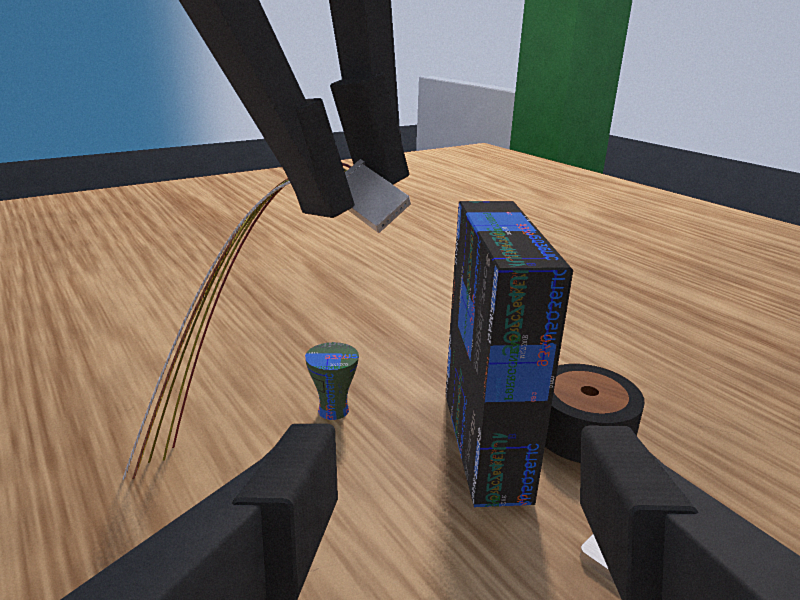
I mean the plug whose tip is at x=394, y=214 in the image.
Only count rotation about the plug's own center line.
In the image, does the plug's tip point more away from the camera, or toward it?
Toward
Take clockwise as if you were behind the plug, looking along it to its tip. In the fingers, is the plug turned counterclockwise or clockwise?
Clockwise
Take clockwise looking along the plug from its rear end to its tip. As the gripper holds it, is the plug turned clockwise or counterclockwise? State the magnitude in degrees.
19.4° clockwise
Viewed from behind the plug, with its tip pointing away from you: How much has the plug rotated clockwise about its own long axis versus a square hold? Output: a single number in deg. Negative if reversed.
19.4
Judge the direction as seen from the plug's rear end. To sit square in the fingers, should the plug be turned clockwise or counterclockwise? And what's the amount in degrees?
19.4° counterclockwise
